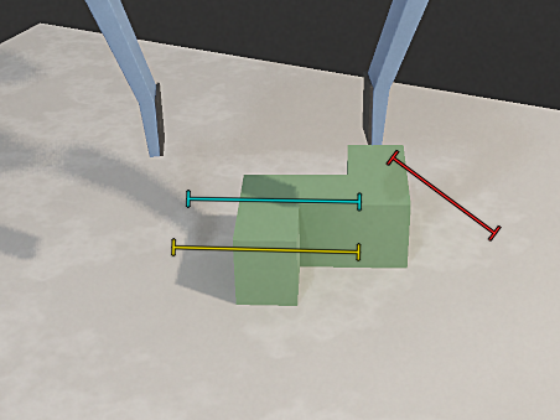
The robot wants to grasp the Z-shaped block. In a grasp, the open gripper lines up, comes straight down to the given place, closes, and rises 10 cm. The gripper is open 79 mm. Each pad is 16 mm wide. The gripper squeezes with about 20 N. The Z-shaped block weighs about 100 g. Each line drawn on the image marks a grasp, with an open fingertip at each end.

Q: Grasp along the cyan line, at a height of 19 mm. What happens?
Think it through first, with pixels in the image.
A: Open fingertips: (188, 198) and (359, 201)
Way in: a finger hits the Z-shaped block at (360, 174).
Answer: A finger hits the Z-shaped block on the way in.
